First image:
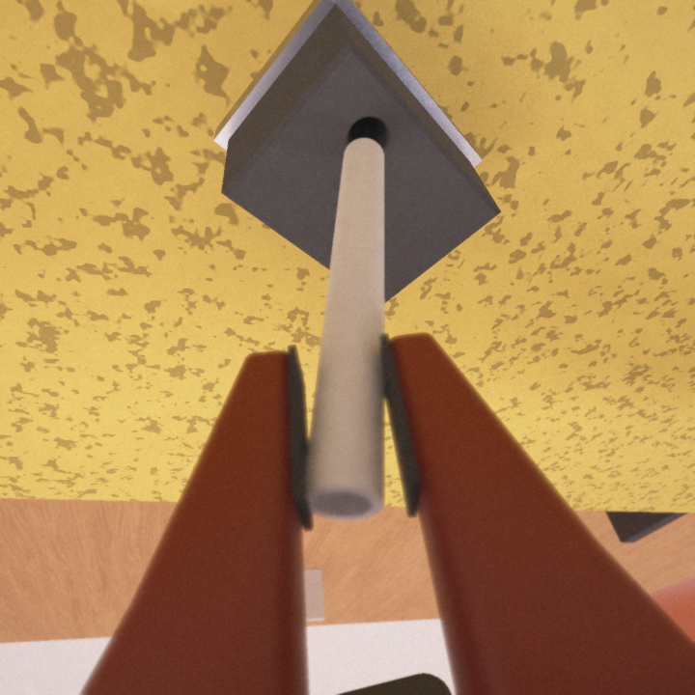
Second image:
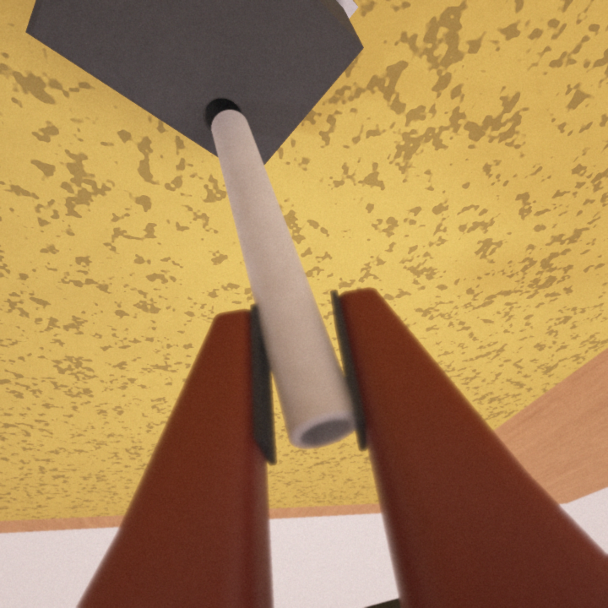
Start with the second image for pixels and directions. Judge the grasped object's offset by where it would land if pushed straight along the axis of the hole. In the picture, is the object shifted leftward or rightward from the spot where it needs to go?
It's shifted rightward.

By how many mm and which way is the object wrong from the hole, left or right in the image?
2.0 mm right

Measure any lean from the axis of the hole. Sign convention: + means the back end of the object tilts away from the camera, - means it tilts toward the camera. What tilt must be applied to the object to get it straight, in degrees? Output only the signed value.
+3

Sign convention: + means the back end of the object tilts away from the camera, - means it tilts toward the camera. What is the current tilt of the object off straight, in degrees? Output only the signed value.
-3

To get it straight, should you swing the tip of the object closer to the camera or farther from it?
closer

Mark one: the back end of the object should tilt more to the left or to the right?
left

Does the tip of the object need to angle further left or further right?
Further right

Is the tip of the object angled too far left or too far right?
Too far left

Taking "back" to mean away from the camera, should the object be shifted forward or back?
back

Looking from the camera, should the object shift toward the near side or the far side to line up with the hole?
Far side
